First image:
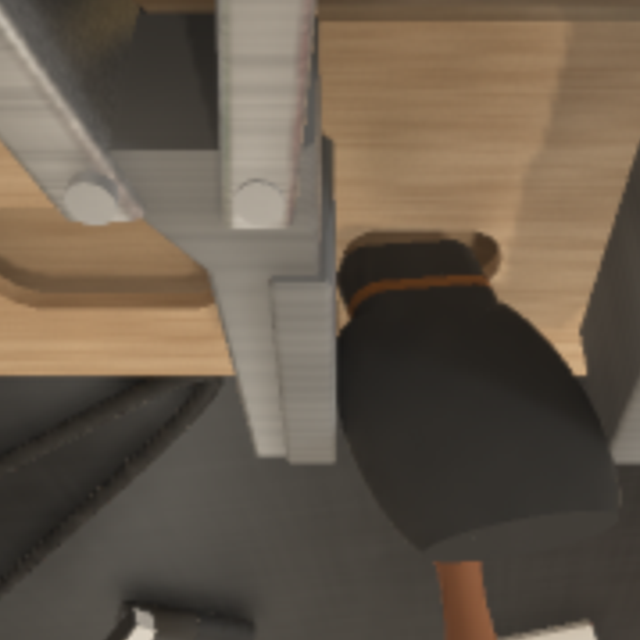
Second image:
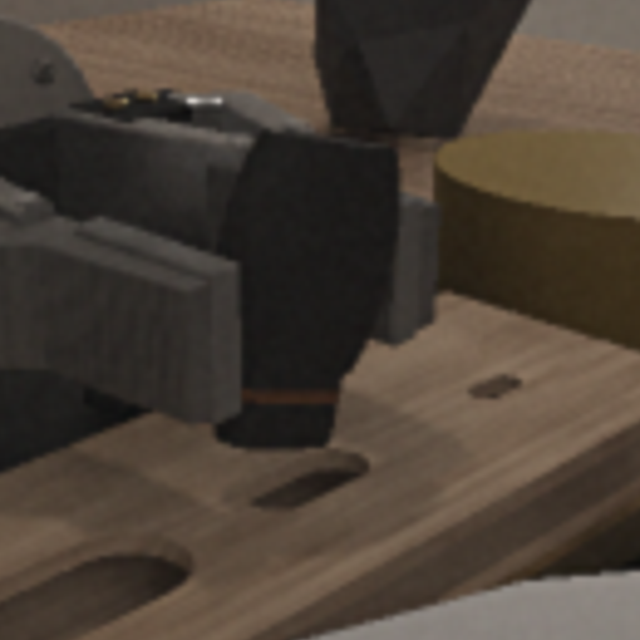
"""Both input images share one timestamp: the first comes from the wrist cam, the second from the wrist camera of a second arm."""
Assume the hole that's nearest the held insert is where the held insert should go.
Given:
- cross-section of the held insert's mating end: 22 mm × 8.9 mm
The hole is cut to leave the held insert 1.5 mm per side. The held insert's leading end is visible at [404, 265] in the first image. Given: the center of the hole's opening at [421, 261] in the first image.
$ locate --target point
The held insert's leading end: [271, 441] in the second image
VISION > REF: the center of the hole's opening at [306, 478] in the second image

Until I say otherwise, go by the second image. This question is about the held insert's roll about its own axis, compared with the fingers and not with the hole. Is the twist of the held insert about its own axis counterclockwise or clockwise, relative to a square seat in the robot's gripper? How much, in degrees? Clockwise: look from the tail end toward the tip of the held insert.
clockwise, 9°

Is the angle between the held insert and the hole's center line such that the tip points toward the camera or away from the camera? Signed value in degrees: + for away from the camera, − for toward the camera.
-11

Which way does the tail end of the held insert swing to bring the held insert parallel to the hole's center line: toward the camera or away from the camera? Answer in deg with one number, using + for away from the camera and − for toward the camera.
-11

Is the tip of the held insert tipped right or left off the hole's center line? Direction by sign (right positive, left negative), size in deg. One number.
-11

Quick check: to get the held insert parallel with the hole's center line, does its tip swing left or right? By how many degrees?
right, 11°

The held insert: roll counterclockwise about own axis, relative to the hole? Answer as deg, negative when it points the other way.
-9

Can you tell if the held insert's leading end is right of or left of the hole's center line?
left

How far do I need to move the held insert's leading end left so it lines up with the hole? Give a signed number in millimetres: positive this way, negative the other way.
-5.6
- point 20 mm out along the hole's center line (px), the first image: [427, 358]
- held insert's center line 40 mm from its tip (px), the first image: [498, 480]
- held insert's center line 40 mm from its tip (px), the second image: [320, 195]
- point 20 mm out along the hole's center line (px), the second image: [307, 364]
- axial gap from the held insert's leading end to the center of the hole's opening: 6.2 mm
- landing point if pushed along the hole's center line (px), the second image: [271, 475]
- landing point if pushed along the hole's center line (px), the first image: [403, 237]

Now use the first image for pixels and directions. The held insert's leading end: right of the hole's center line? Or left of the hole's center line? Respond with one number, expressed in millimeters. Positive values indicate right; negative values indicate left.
-2.6

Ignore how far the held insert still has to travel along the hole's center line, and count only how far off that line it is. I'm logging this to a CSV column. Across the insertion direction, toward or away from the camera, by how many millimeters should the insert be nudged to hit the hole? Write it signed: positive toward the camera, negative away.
-5.0

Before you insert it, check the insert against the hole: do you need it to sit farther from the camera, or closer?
Farther
